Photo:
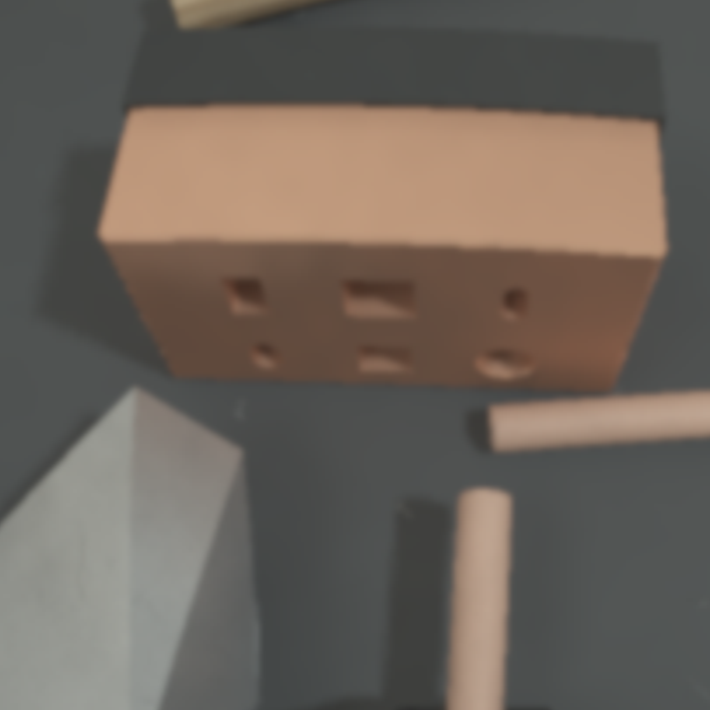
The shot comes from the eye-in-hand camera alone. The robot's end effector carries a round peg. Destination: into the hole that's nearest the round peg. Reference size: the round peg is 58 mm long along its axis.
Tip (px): (485, 498)
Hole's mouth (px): (506, 363)
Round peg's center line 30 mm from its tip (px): (475, 684)
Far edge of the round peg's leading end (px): (485, 506)
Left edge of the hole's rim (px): (479, 363)
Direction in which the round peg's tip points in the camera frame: [0.04, -0.94, 0.34]
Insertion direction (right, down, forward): [0.02, -0.94, 0.33]
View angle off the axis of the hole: 64°
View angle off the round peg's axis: 71°
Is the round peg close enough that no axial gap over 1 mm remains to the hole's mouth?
No
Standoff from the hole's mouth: 26.5 mm
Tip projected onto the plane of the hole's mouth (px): (488, 350)
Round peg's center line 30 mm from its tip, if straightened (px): (480, 684)
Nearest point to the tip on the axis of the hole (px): (504, 508)
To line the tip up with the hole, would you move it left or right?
Right
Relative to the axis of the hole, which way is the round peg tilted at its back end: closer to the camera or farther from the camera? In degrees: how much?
0°
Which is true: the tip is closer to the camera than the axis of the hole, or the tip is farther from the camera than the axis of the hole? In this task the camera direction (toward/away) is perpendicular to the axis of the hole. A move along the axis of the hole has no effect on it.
Closer
